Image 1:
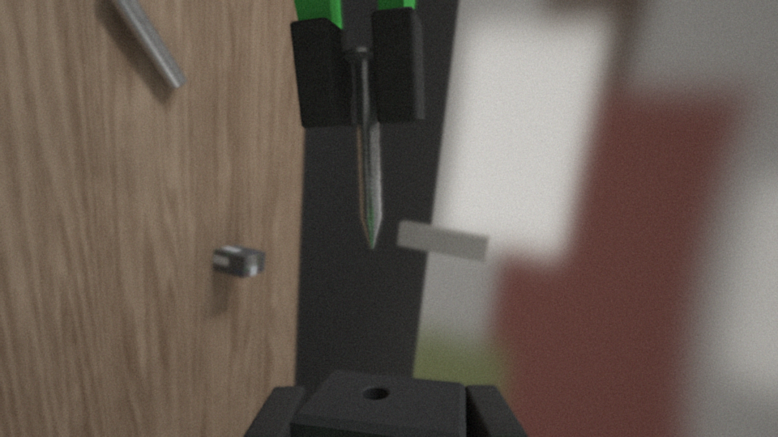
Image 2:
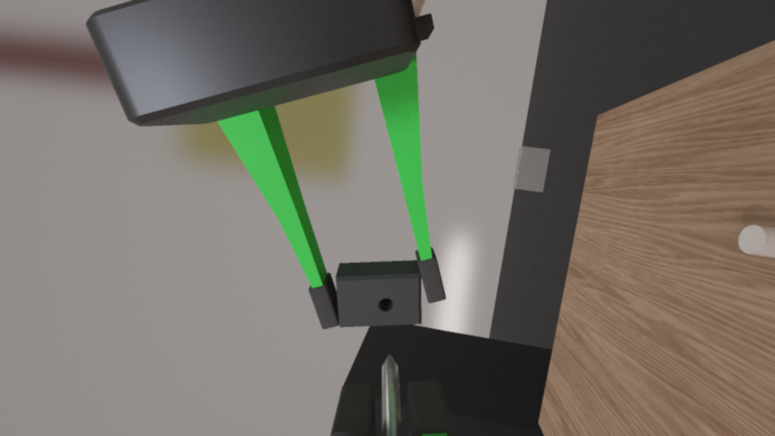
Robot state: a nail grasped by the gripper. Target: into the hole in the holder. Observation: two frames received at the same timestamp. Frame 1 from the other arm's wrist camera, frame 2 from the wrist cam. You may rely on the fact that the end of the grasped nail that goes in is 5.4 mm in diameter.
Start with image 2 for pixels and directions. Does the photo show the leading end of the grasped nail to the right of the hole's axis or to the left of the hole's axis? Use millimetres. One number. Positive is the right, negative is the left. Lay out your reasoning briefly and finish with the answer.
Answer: Tip at (389, 355), hole at (386, 305)
Gap along the axis ≈ 37.4 mm
Pushed straight in, it lands at (387, 302)
Its miss has a component of 1.3 px to the right
Scale that way ≈ 2.14 px/mm
Offset = 1.3 / 2.14 = 0.6 mm
Answer: 0.6

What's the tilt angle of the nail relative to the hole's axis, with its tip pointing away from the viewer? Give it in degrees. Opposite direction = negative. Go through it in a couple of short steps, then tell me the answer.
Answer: Tip at (389, 355)
30 mm back along its center line: (391, 413)
If it were straight, that would be at (392, 425)
The difference has a component of 11.0 px toward the viewer
At about 2.84 px/mm, that's 11.0 / 2.84 = 3.9 mm
Its tail end leans asin(3.9 / 30) = 7° that way, so its tip points away from the viewer
Answer: 7

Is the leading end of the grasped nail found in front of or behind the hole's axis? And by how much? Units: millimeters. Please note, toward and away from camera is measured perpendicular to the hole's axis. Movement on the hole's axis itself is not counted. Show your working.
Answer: Image 2: tip at (389, 355), hole at (386, 305)
Image 1: tip at (372, 248), hole at (375, 392)
Let g be the gap along the axis, d the offset away from image 2's camera, and s the offset to the right in image 2
s ≈ 0.6 mm
In image 2 it looks 17.8 mm out along the axis: 0.5 g + 0.86 d = 17.8
In image 1 it looks 33.1 mm out along the axis: 0.9 g + 0.43 d + 0.11 s = 33.1
Solving: g = 37.1 mm, d = -0.9 mm
Answer: in front, 0.9 mm

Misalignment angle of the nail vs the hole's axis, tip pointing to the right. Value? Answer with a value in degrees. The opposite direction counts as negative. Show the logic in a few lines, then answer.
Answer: Tip at (389, 355)
30 mm back along its center line: (391, 413)
If it were straight, that would be at (392, 425)
The difference has a component of 0.1 px to the right
At about 3.56 px/mm, that's 0.1 / 3.56 = 0.0 mm
Its tail end leans asin(0.0 / 30) = 0° that way
Answer: 0

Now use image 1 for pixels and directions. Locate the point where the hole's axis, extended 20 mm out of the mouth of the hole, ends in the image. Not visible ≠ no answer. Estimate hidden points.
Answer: (375, 315)

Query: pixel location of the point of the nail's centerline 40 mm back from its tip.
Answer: (366, 87)

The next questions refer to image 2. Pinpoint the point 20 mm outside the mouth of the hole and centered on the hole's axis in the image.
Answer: (387, 330)

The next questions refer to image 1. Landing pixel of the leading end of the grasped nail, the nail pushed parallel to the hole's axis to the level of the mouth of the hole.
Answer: (371, 394)
